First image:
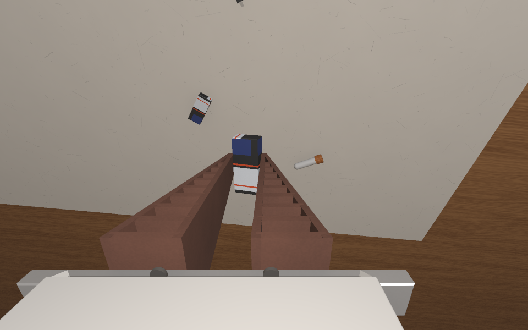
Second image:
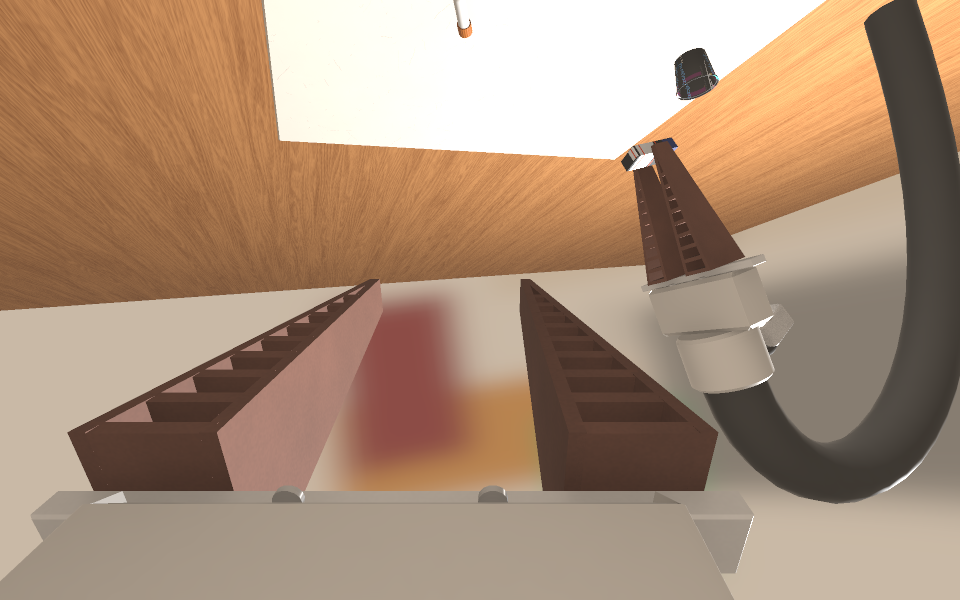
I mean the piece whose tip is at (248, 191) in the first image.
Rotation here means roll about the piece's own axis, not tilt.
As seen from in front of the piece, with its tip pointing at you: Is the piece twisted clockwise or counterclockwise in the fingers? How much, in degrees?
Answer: counterclockwise, 15 degrees

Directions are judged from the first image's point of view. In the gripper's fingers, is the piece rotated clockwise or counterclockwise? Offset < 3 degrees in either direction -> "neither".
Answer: clockwise

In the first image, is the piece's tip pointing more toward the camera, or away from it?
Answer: away

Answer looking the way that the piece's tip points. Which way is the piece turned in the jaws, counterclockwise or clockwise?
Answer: clockwise
